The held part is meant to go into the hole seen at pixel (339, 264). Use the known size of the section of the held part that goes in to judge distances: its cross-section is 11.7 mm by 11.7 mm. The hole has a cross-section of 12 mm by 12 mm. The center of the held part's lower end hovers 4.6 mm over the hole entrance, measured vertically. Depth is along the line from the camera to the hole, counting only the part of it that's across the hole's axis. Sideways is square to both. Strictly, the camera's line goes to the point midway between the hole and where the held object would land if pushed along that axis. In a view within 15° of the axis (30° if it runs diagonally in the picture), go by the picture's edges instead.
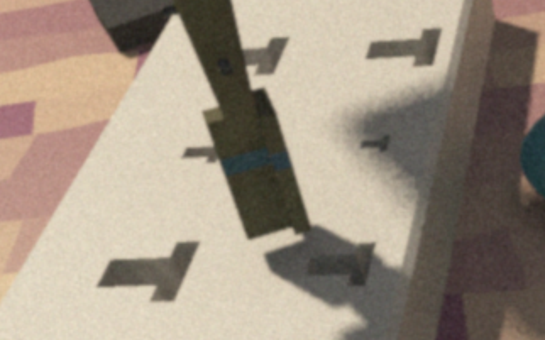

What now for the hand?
Swing the held part's tail end 2 degrees left and 6 degrees toward the camera, pivoting on its tip. Turn it 26 degrees clockwise, as seen from its tail end. Move the held part 8.4 mm right and 11.2 mm toward the camera. Then guide it straight in.

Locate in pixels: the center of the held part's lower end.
(276, 225)

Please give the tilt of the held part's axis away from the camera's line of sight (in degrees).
60 degrees

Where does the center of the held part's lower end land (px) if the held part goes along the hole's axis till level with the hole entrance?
(283, 243)

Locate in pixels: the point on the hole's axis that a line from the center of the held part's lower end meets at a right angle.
(333, 246)
